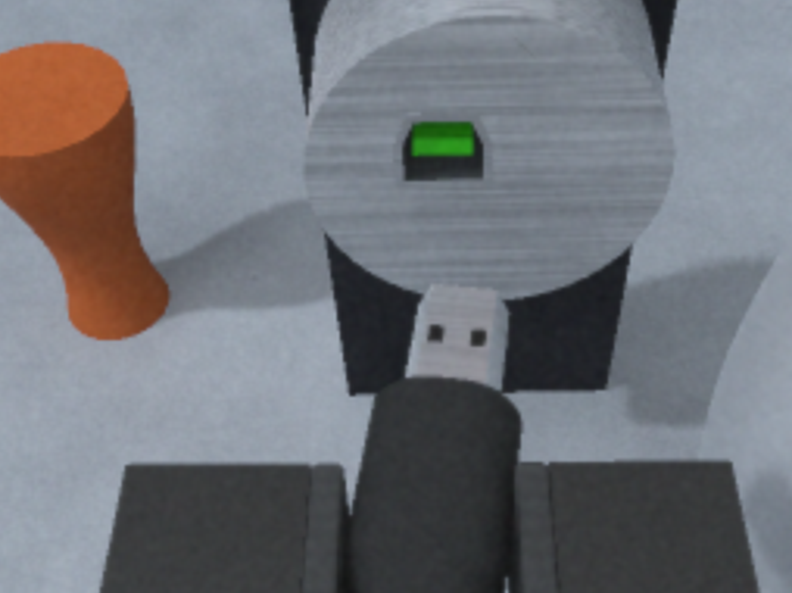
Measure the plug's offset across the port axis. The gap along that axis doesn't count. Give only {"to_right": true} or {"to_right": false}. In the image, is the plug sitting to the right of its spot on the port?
{"to_right": true}
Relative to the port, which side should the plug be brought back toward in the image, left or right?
Left
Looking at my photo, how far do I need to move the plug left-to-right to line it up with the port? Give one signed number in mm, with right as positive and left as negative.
-1.7 mm
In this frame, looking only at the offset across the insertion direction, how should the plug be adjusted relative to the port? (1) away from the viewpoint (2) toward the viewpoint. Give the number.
1
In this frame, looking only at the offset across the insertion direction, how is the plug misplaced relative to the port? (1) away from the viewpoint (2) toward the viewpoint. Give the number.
2
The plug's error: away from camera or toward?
Toward the camera.
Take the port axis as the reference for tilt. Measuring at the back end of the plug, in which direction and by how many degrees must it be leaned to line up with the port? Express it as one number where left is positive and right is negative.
-7.9°
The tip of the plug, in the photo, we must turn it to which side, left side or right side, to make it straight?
left
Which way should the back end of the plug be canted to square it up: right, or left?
It should be canted right.
